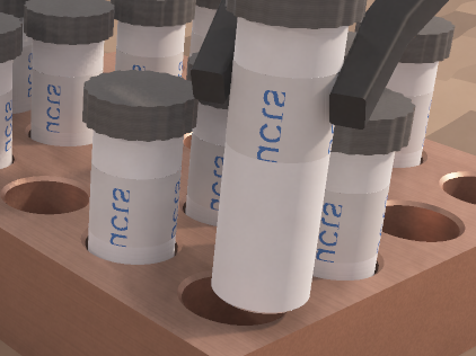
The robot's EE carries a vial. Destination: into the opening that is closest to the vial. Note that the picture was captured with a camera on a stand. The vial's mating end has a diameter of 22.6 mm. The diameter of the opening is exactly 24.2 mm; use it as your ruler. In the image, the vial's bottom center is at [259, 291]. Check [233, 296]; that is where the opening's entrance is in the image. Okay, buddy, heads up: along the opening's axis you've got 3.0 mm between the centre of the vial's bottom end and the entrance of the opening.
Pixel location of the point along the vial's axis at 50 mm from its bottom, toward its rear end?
[284, 87]

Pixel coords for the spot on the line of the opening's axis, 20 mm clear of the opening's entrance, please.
[241, 220]

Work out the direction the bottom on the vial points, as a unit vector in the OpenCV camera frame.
[-0.02, 0.91, 0.42]

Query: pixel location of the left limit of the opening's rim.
[182, 289]

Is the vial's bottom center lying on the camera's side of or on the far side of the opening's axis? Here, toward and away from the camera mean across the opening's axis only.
Camera's side

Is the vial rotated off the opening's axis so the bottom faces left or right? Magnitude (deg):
0°

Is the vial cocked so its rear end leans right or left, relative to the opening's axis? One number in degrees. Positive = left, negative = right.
0

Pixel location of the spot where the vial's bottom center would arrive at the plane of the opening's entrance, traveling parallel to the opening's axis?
[258, 302]

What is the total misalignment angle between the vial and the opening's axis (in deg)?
0°
